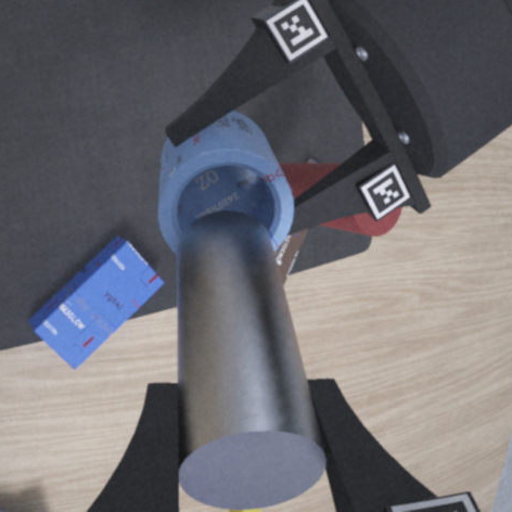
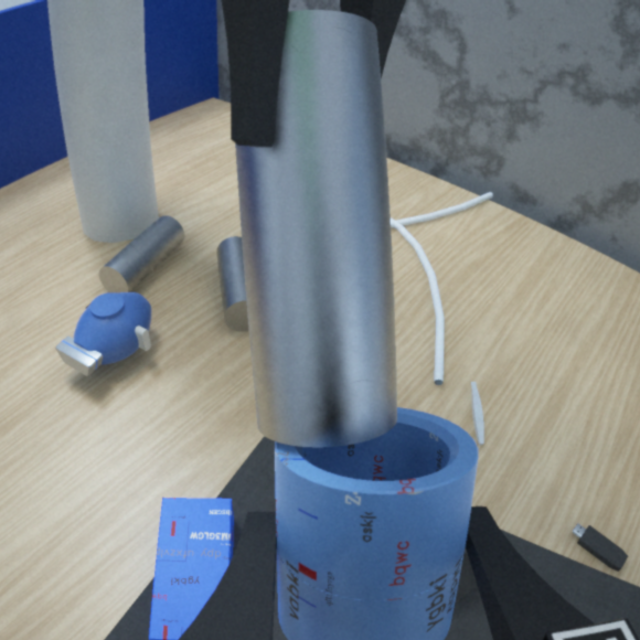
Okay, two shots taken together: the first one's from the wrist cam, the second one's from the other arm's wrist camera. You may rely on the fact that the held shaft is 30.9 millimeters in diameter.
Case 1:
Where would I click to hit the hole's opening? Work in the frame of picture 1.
(226, 214)
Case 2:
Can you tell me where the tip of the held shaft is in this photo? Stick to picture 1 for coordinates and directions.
(224, 252)
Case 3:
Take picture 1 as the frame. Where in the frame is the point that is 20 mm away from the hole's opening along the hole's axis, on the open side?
(232, 244)
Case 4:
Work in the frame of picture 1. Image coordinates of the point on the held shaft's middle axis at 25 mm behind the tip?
(231, 301)
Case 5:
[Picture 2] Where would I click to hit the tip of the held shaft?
(327, 419)
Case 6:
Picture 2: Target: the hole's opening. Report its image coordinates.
(377, 441)
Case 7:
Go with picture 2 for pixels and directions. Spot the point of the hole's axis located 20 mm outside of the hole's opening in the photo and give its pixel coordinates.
(381, 350)
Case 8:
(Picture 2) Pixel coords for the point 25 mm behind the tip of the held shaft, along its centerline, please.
(320, 307)
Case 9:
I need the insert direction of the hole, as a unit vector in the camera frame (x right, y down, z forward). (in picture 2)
[0.00, 0.97, 0.25]
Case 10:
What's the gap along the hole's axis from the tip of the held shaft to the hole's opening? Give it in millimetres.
2.1 mm
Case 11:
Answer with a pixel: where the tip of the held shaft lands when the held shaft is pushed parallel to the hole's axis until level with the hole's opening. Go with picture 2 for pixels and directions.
(327, 428)
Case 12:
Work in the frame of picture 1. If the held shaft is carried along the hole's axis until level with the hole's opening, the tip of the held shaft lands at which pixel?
(224, 248)
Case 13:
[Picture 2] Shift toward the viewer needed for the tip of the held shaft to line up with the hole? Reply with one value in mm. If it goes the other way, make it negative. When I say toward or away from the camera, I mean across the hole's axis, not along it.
6.1
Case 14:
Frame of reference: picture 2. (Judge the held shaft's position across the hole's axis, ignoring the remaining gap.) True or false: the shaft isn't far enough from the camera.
False
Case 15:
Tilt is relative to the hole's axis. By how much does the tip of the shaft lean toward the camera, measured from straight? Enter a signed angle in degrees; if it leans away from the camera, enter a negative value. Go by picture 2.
2.2°
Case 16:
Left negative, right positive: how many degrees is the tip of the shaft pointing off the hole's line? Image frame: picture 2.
4.0°
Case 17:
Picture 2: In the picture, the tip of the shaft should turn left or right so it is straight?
left
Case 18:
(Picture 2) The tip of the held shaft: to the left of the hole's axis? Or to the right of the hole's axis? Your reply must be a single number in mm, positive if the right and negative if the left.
-10.9
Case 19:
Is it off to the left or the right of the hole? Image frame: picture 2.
left
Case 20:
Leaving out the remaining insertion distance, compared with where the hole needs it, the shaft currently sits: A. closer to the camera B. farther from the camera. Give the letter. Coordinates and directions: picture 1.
B
